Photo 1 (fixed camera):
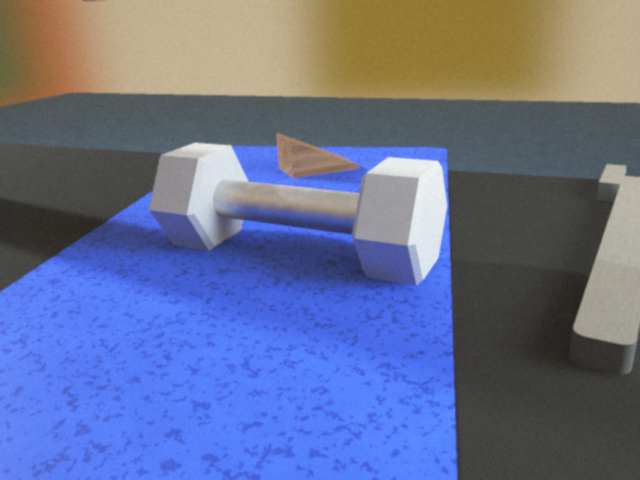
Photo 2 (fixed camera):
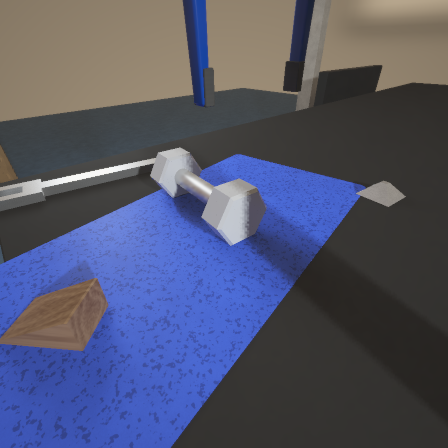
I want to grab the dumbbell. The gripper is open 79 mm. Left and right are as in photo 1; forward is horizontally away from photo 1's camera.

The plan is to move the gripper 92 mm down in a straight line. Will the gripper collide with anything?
No
